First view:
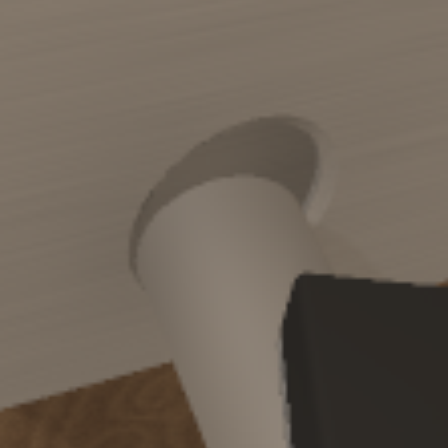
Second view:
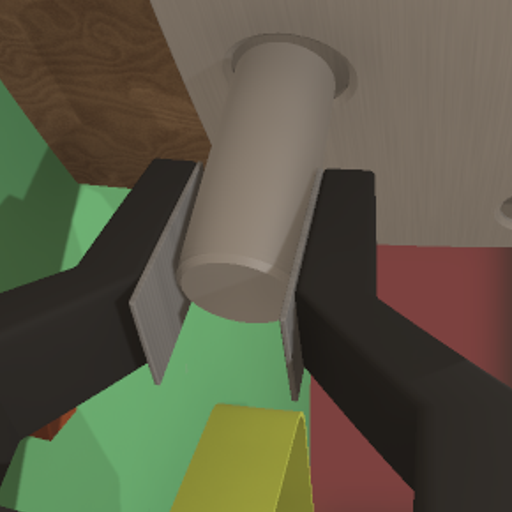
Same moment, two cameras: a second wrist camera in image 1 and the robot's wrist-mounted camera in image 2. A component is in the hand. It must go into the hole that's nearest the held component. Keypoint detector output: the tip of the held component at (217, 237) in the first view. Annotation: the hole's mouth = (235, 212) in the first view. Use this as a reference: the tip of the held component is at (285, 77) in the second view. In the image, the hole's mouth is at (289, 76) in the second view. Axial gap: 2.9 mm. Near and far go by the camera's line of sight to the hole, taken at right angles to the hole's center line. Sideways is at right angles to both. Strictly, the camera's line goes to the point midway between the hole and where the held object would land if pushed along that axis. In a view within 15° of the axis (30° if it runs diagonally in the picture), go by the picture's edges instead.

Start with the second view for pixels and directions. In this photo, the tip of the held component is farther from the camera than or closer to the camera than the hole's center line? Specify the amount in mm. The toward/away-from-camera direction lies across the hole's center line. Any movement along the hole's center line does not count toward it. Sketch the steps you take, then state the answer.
The second view: tip at (285, 77), hole at (289, 76)
The first view: tip at (217, 237), hole at (235, 212)
Let g be the gap along the axis, d the offset away from the second view's camera, and s the offset to the right in the second view
s ≈ -0.6 mm
In the second view it looks 0.3 mm out along the axis: 0.82 g + 0.57 d = 0.3
In the first view it looks -2.8 mm across the axis (right is positive): 0.63 d + 0.77 s = -2.8
Solving: g = 2.9 mm, d = -3.7 mm
=> 3.7 mm closer
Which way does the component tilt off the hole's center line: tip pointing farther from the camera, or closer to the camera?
Farther
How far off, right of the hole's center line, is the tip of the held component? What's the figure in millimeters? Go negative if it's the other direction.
-0.6
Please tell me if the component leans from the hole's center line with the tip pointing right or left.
Right
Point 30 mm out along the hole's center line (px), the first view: (407, 433)
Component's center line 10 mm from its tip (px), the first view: (251, 311)
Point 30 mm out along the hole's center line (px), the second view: (263, 242)
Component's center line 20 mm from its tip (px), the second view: (263, 172)
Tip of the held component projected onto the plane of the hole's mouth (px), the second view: (288, 63)
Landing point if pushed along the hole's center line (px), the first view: (203, 218)
